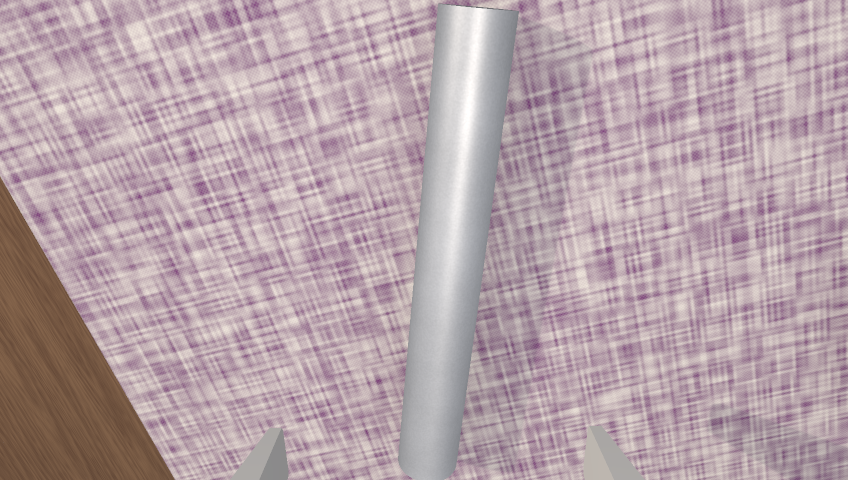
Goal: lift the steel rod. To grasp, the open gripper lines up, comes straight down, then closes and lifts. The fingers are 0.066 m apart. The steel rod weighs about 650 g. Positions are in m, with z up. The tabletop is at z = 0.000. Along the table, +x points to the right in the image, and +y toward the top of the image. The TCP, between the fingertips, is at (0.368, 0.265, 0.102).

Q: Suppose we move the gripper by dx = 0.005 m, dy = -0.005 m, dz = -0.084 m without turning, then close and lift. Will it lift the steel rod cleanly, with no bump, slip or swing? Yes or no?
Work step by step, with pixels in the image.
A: Open fingertips: (353, 293) and (539, 292)
Their height above the table: 0.019 m
Way in: clear.
The fingers overlap it by 0.006 m from their tips.
They meet a corner or a slope.
That's too steep for friction to hold.
Answer: No

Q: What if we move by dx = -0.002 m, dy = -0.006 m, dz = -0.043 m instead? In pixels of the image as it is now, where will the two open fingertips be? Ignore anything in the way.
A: (315, 361) and (541, 359)

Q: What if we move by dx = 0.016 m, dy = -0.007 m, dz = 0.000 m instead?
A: (357, 474) and (652, 472)

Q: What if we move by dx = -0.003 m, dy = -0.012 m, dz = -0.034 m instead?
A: (305, 398) and (539, 396)

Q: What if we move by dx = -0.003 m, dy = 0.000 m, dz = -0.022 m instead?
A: (293, 389) and (552, 387)

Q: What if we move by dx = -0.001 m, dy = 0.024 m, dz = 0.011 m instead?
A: (255, 394) and (609, 391)
